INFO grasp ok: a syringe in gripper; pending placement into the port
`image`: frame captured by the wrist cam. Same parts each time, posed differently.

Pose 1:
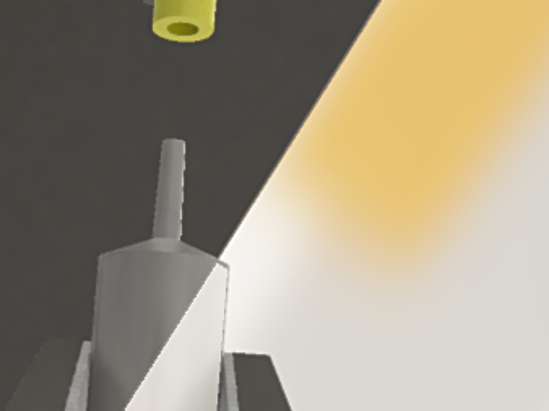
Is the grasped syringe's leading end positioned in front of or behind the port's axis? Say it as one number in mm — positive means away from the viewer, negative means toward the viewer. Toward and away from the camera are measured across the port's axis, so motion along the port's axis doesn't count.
0.0
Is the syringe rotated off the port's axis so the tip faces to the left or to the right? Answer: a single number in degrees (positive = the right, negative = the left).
0.0
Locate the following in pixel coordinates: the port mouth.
[182, 29]
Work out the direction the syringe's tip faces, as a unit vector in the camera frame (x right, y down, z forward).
[0.08, -1.00, 0.03]

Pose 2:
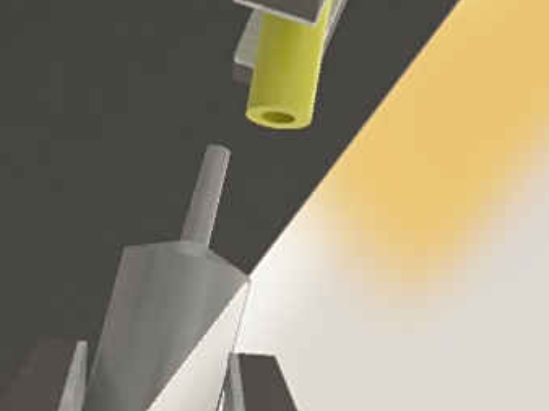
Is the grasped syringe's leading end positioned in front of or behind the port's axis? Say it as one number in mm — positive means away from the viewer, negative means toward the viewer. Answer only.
5.8
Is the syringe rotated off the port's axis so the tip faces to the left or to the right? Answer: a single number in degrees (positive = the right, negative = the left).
5.2
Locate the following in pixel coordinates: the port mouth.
[278, 117]
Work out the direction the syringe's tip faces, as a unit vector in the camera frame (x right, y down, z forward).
[0.26, -0.97, 0.03]

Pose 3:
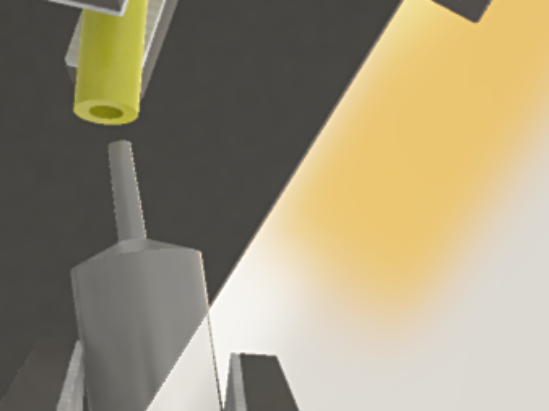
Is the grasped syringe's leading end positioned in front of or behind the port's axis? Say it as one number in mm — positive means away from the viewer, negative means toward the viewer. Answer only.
7.5
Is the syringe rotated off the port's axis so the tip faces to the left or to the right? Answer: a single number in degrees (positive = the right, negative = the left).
-12.6
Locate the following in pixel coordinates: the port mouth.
[105, 112]
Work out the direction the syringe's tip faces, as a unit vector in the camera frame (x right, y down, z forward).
[-0.14, -0.99, 0.05]

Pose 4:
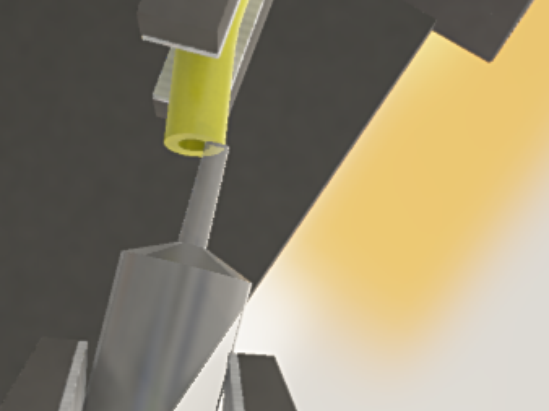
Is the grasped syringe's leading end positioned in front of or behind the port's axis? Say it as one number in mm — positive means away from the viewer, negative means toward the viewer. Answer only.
-5.7
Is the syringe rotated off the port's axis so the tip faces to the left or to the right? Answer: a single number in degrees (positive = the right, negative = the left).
8.0
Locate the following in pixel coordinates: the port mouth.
[194, 145]
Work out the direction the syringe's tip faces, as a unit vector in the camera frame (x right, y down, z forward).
[0.24, -0.97, -0.10]

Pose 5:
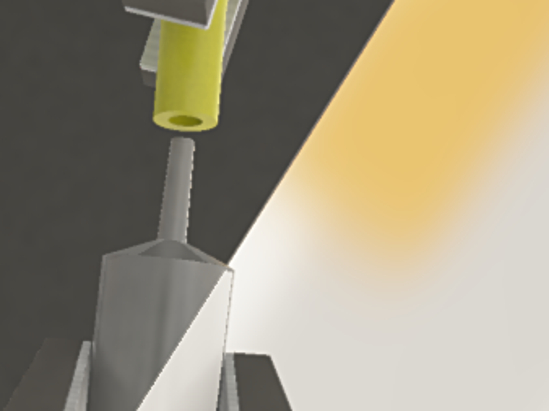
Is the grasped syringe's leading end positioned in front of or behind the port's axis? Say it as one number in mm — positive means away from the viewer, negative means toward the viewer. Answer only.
3.3
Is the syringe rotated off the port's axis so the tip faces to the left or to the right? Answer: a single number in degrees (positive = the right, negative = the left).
2.0
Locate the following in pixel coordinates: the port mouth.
[185, 121]
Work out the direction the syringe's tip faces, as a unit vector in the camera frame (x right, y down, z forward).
[0.11, -0.99, -0.05]
